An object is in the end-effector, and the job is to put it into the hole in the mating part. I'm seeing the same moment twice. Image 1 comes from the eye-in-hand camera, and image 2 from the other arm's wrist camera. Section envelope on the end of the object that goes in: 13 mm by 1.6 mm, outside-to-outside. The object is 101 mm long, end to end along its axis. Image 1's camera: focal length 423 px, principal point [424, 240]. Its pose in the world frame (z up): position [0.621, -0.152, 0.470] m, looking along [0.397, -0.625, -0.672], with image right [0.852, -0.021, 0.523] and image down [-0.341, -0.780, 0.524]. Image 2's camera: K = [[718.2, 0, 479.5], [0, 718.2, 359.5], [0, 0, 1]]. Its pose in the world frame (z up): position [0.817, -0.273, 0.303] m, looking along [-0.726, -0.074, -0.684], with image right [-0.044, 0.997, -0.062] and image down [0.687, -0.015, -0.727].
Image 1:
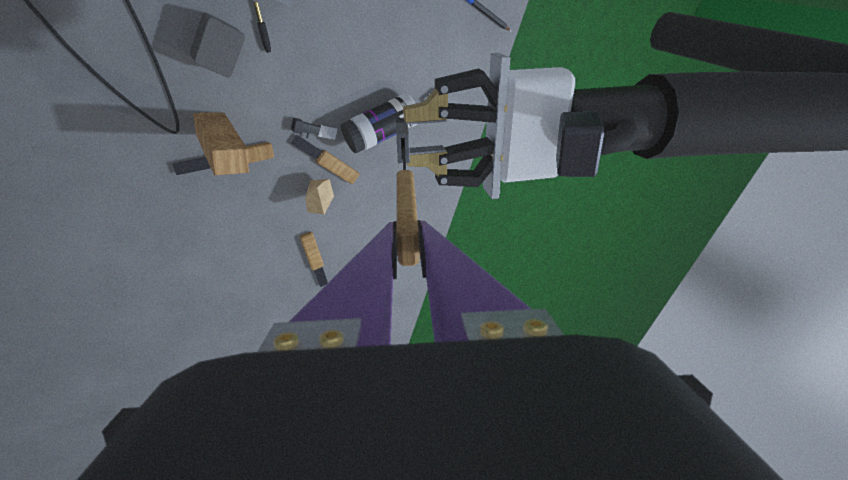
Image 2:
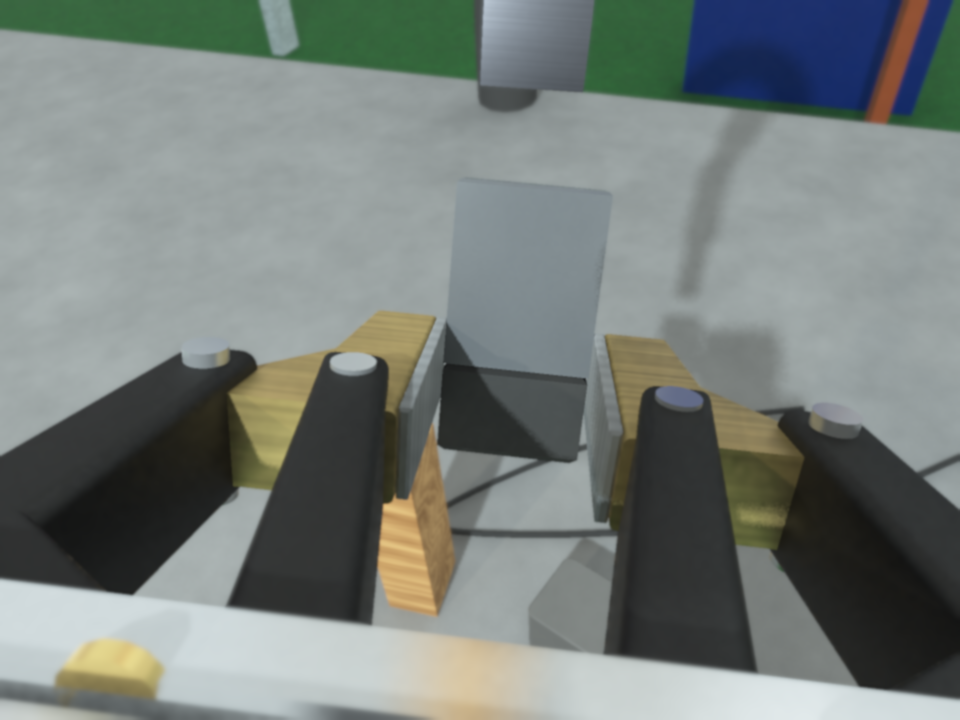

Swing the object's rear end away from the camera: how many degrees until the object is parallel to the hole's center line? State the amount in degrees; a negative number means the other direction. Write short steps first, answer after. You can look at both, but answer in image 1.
Tip at [404, 157]
50 mm back along its center line: [405, 194]
If it were straight, that would be at [406, 193]
The difference has a component of 1.5 px farther from the camera
At about 1.8 px/mm, that's 1.5 / 1.8 = 0.8 mm
Its rear end leans asin(0.8 / 50) = 1° that way, so its tip points closer to the camera
=> -1
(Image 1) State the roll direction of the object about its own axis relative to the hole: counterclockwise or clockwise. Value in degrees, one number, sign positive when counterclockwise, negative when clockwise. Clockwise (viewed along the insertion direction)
0
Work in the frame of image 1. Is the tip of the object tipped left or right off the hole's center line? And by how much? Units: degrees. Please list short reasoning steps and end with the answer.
Tip at [404, 157]
50 mm back along its center line: [405, 194]
If it were straight, that would be at [406, 193]
The difference has a component of 0.6 px left
At about 1.98 px/mm, that's 0.6 / 1.98 = 0.3 mm
Its rear end leans asin(0.3 / 50) = 0° that way
=> 0°
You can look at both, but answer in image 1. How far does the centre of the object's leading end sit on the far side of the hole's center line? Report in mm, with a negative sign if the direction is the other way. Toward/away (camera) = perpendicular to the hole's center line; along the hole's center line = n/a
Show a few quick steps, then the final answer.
Image 1: tip at [404, 157], hole at [403, 148]
Image 2: tip at [531, 89], hole at [535, 184]
Let g be the gap along the axis, d the offset away from image 1's camera, and s the offset to the right in image 1
s ≈ 0.2 mm
In image 1 it looks 5.4 mm out along the axis: 0.33 g + 0.94 d = 5.4
In image 2 it looks 11.3 mm out along the axis: 1.0 g - 0.03 s = 11.3
Solving: g = 11.3 mm, d = 1.8 mm
=> 1.8
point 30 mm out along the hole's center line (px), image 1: [404, 166]
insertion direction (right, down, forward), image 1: [-0.06, -0.52, 0.85]
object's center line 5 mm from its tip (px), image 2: [535, 45]
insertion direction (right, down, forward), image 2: [-0.09, 0.96, 0.27]
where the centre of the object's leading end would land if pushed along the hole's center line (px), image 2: [521, 183]
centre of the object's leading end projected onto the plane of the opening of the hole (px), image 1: [403, 151]
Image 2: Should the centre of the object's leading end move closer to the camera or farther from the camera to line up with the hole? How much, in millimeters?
0.2 mm farther
